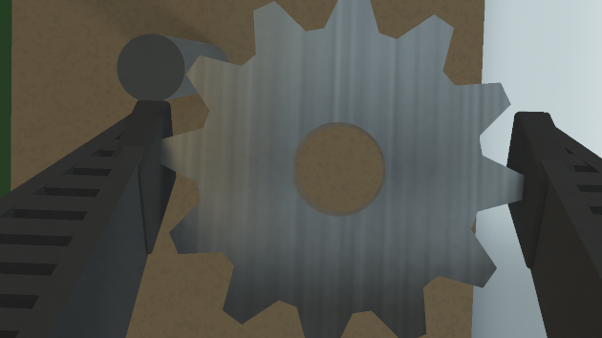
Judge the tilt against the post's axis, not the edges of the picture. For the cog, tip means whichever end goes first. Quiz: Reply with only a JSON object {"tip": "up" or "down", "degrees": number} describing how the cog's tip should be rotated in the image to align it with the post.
{"tip": "up", "degrees": 7}

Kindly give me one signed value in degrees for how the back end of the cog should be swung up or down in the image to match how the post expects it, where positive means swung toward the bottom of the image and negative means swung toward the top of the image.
+7°

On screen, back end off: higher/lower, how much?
Higher, 7°

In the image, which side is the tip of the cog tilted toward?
Right

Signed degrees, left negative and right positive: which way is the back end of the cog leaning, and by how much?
-2°

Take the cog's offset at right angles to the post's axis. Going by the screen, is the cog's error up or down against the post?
The error is down on the screen.

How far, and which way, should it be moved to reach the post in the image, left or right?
33.7 mm left

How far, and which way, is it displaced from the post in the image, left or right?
33.7 mm right

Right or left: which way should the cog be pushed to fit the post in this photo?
It should be pushed to the left.
